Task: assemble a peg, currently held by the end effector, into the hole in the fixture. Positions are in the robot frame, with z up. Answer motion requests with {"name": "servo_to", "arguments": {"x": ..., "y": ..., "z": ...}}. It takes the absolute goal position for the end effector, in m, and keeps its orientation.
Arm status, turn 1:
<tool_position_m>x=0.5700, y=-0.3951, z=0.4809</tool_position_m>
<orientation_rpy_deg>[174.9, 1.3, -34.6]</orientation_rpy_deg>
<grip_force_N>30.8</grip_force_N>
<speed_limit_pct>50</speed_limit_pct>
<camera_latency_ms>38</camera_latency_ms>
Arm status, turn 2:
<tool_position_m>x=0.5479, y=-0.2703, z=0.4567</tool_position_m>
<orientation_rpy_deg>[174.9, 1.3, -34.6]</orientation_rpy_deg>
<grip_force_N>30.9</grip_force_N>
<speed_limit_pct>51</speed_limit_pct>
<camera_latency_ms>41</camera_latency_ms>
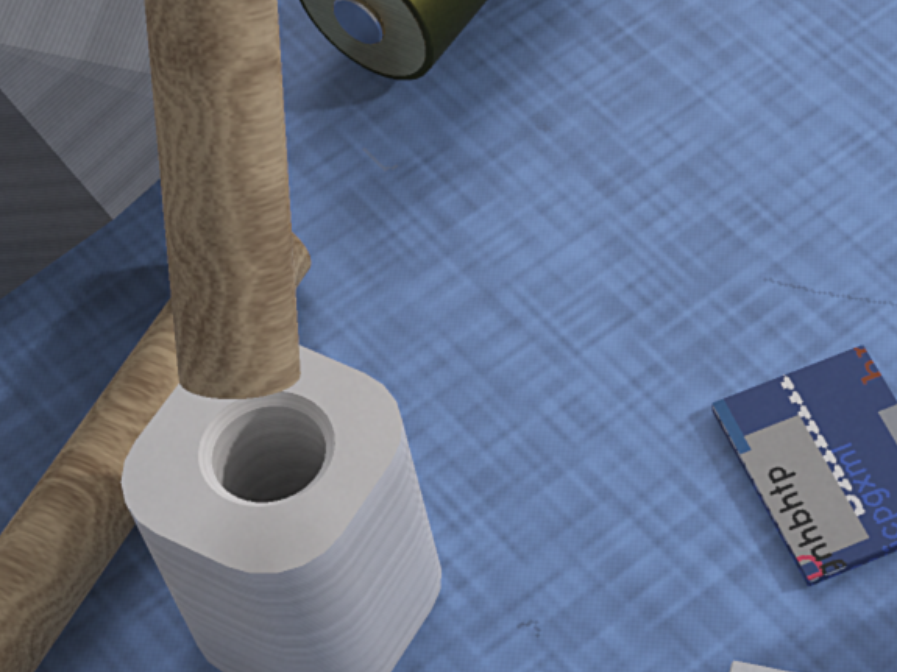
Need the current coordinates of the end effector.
x=0.5479, y=-0.2703, z=0.4567
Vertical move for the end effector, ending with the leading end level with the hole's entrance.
{"name": "servo_to", "arguments": {"x": 0.5479, "y": -0.2703, "z": 0.4415}}
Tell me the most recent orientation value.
[174.9, 1.3, -34.6]
